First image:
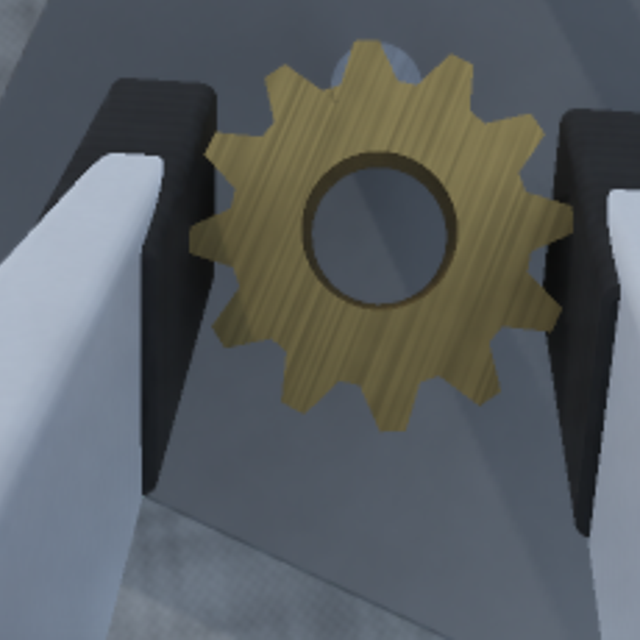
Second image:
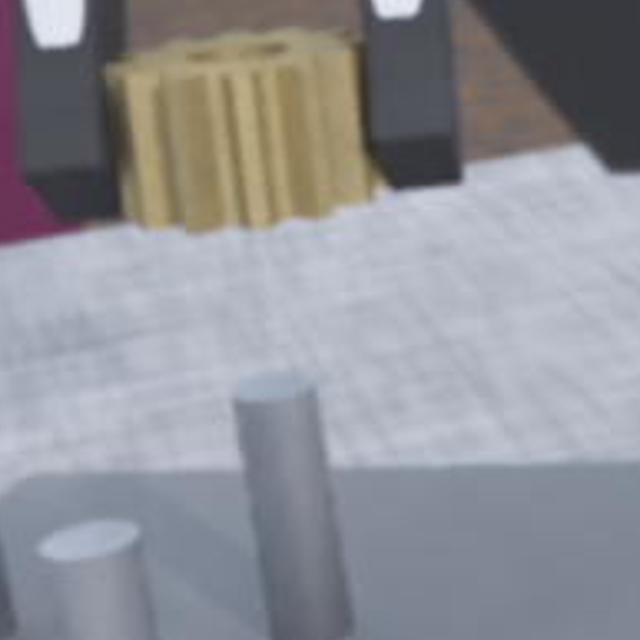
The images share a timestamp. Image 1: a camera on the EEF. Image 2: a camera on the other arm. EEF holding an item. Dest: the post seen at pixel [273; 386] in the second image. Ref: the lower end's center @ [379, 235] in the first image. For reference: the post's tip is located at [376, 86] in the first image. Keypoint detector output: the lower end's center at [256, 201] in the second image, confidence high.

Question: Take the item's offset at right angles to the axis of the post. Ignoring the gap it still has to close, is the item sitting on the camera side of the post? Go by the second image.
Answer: No
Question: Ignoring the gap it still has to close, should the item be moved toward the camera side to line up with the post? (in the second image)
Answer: Yes
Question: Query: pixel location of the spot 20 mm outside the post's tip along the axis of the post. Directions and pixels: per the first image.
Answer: [383, 53]
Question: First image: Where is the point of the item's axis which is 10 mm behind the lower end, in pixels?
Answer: [379, 232]
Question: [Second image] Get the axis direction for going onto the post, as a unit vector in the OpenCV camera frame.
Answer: [0.09, 0.96, 0.26]
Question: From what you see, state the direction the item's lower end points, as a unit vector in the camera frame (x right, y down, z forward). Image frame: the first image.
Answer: [0.07, 0.21, 0.97]
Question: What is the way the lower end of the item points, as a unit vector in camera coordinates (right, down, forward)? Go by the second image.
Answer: [0.06, 0.97, 0.24]
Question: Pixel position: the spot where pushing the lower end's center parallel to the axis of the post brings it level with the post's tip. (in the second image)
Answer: [279, 344]
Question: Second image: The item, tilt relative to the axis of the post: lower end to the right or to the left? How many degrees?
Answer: 2° left
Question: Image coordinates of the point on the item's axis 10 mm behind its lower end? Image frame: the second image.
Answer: [245, 115]
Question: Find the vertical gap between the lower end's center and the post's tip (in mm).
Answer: 17
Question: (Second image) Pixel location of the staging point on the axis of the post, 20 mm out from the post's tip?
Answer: [244, 210]
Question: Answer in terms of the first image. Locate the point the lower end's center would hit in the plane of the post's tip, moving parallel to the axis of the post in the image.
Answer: [373, 241]
